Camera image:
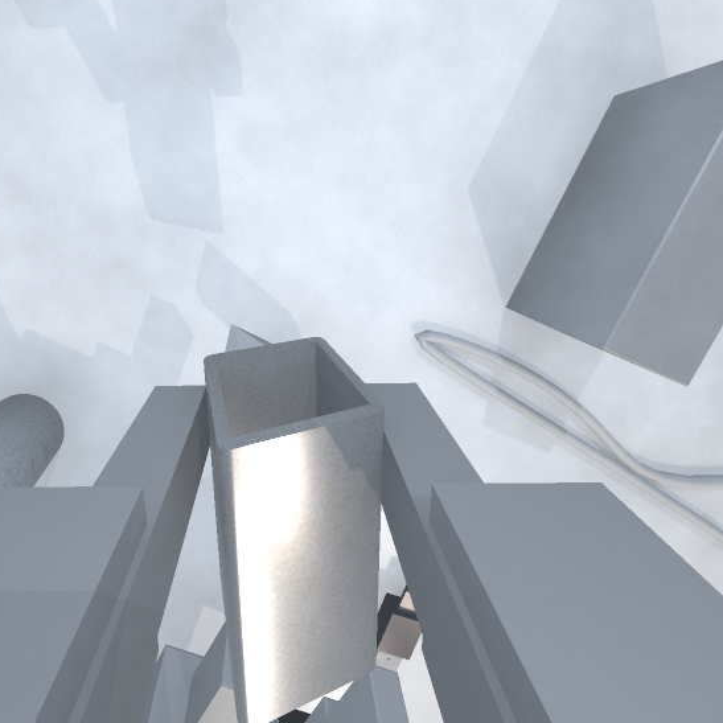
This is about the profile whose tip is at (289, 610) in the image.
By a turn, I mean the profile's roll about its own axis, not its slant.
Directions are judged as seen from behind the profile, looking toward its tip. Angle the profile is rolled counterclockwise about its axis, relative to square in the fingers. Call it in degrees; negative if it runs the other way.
17.2
